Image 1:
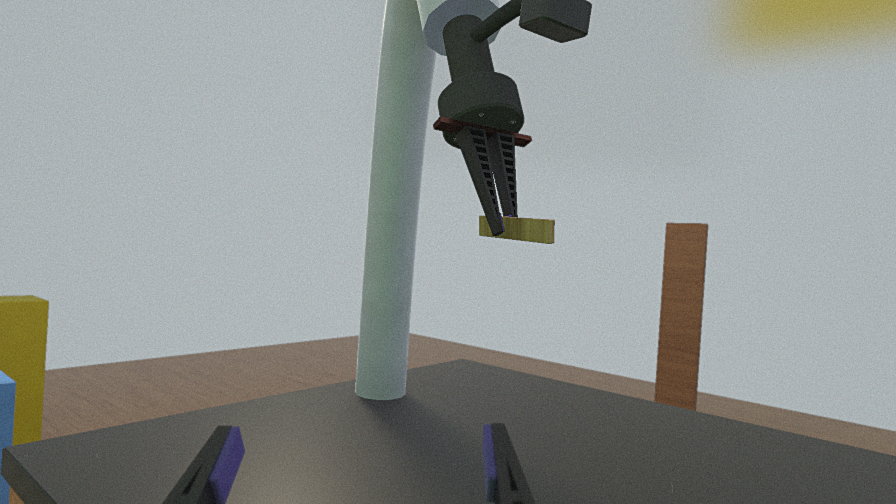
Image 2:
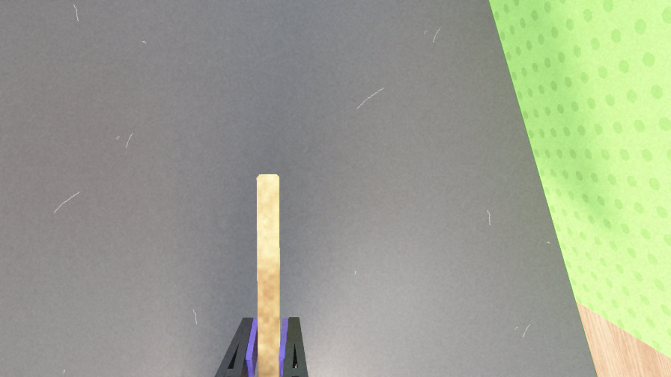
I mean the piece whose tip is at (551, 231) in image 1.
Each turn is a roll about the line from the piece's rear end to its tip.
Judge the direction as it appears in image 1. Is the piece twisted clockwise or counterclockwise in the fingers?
Counterclockwise
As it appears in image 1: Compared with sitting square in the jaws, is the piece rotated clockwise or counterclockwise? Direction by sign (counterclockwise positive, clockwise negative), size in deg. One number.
+6.5
